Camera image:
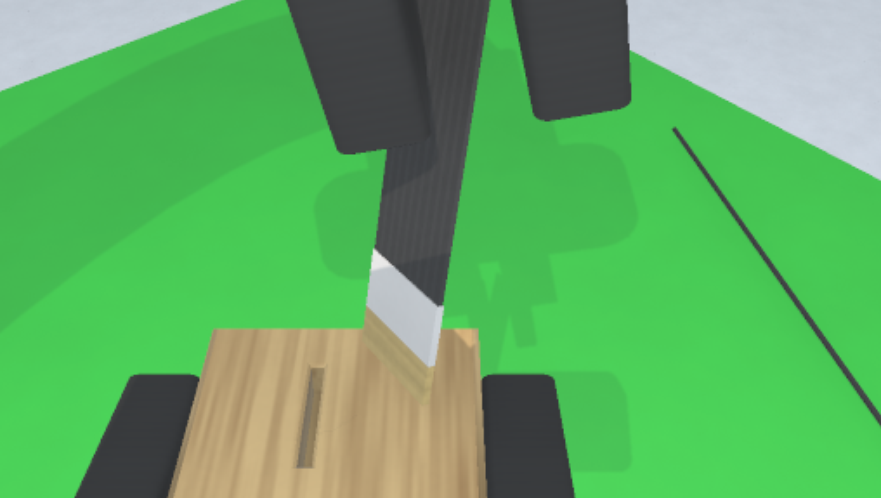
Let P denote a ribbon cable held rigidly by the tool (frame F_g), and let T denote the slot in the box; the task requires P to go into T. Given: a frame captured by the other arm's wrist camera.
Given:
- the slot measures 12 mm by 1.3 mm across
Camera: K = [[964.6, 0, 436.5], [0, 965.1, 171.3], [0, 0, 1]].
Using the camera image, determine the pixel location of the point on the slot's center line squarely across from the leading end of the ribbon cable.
(308, 391)
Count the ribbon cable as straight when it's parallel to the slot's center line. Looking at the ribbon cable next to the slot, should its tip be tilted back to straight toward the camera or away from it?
Its tip should be tilted back away from the camera.
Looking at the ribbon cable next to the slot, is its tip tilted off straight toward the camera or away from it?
Its tip is tilted off toward the camera.
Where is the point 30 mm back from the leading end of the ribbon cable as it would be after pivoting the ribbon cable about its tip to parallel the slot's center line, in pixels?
(383, 91)
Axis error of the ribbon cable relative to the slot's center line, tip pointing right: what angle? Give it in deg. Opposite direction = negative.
-9
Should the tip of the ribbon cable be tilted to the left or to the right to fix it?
The tip should be tilted to the right.
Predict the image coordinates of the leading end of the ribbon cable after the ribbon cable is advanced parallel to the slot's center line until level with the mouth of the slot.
(394, 391)
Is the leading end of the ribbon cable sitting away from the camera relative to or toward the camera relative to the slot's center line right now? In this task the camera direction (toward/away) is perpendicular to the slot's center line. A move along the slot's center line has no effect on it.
Away
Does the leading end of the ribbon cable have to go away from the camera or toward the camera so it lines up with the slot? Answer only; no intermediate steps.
Toward
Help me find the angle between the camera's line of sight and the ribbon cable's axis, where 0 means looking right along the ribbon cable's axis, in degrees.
57 degrees
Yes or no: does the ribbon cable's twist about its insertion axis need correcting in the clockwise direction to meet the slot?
Yes
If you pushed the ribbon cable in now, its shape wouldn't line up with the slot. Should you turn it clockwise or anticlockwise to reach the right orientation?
Turn it clockwise.
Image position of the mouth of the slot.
(311, 412)
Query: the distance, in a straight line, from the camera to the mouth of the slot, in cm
9.3 cm
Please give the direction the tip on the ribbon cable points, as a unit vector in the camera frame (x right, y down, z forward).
[-0.13, 0.92, 0.36]
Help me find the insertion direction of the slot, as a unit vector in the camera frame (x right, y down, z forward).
[0.00, 0.82, 0.57]
